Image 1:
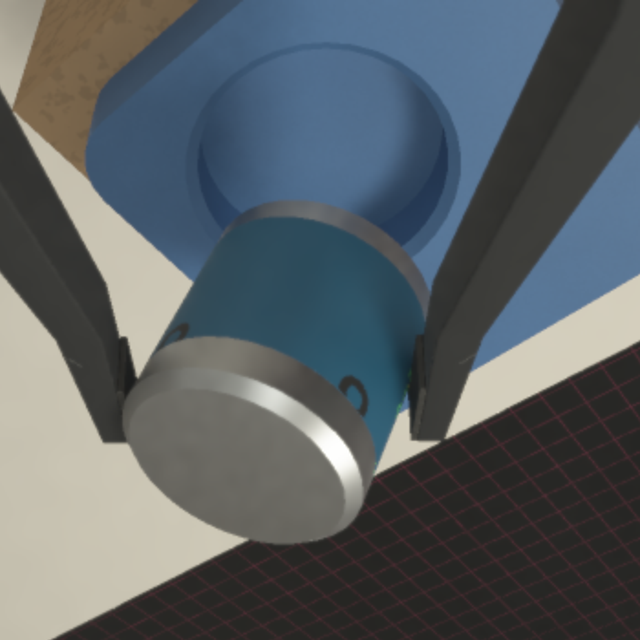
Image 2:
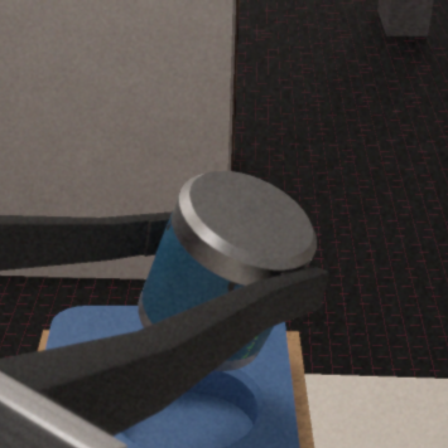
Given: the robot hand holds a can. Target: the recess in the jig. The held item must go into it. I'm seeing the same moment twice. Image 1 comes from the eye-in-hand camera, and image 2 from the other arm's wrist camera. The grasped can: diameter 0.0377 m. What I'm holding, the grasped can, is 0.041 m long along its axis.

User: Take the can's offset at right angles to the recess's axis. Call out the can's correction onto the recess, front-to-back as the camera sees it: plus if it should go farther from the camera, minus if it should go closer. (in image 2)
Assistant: -4 mm

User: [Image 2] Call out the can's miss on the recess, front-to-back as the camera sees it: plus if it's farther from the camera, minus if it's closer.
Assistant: +4 mm

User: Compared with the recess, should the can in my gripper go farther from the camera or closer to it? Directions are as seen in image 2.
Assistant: It should go closer to the camera.

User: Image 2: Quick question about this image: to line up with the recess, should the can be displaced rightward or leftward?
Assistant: It should be displaced leftward.

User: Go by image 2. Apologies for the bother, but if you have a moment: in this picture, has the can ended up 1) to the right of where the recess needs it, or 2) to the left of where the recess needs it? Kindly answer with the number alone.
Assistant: 1

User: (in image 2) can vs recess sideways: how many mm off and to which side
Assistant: 4 mm, right

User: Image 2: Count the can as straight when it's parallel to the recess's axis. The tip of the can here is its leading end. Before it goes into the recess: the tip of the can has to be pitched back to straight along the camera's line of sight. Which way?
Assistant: Toward the lens

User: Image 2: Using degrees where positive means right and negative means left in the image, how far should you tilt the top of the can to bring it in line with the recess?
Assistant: -19°

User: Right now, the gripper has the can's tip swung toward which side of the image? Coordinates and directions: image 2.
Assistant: Left

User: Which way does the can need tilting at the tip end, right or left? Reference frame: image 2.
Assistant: Right
